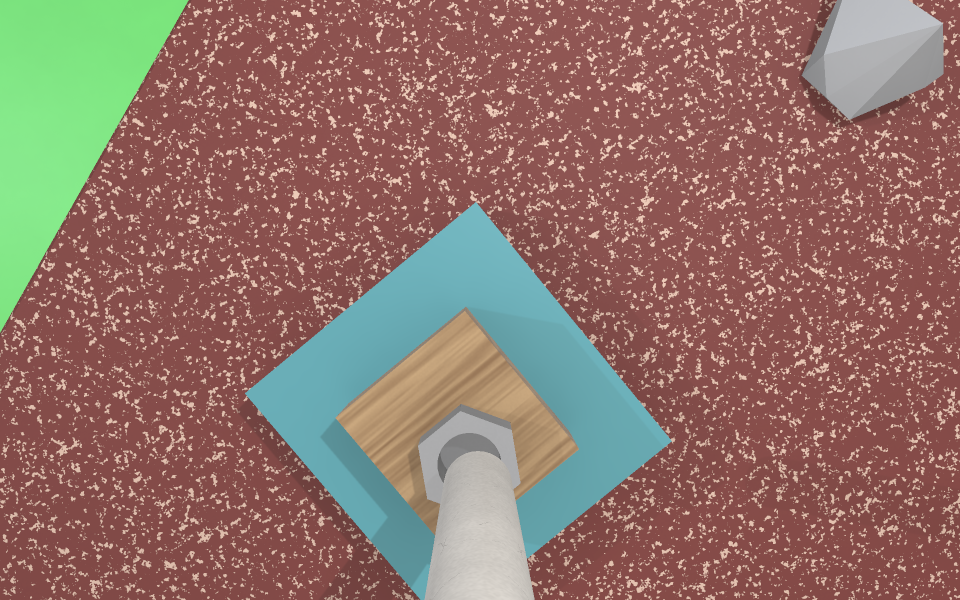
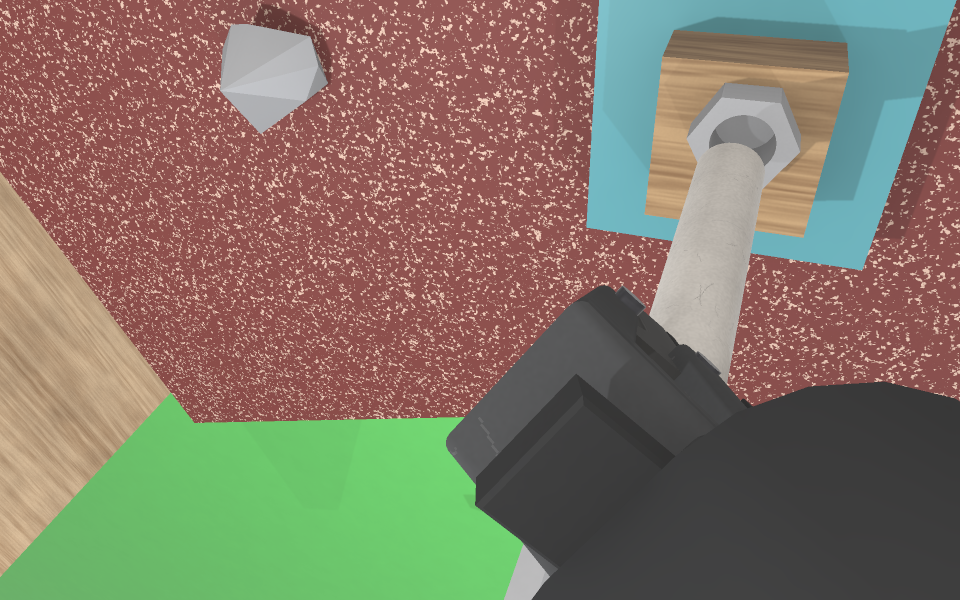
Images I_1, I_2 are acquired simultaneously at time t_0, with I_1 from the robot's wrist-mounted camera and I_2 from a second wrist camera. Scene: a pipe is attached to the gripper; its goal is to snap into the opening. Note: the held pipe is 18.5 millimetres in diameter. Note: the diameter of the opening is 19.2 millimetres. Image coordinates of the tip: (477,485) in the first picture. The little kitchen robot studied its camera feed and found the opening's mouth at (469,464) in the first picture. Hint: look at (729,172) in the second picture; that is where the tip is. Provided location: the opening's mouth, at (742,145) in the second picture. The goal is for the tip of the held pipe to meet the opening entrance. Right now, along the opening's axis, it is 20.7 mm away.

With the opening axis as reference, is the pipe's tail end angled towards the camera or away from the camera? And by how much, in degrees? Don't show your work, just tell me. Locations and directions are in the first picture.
Towards, 2.2°
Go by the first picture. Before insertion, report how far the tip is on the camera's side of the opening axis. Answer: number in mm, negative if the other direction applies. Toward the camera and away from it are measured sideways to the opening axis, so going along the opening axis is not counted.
0.1
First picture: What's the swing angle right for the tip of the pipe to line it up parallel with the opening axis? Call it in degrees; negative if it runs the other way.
0.1
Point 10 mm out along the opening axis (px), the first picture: (469,474)
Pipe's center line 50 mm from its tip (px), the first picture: (478,549)
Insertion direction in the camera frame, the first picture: [-0.01, -0.05, 1.00]
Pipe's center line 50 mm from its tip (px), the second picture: (703,279)
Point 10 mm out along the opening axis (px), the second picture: (739,160)
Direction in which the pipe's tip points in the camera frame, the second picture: [0.36, -0.62, 0.70]
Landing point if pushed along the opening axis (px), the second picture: (736,139)
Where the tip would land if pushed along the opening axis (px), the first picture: (477,464)
